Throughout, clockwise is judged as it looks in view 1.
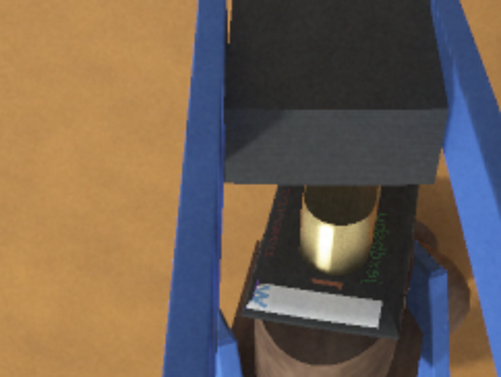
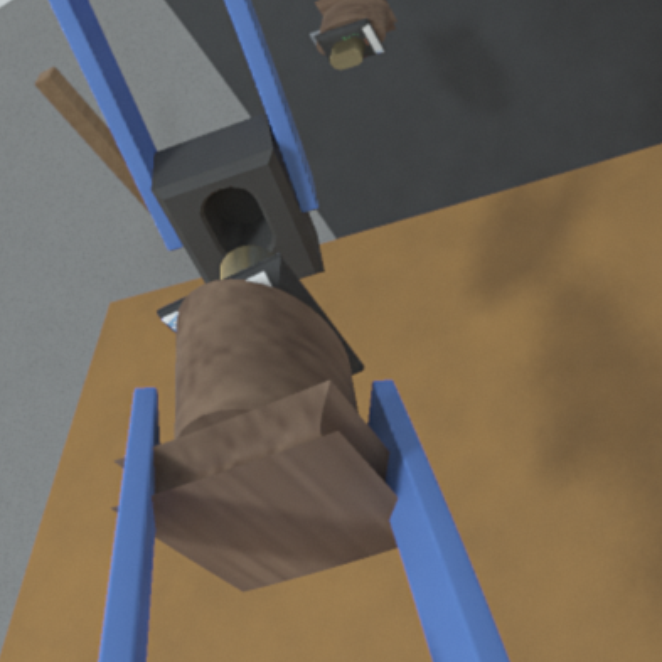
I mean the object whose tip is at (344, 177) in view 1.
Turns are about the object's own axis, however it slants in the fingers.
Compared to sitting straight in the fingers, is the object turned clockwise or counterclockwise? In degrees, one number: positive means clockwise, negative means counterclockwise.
32
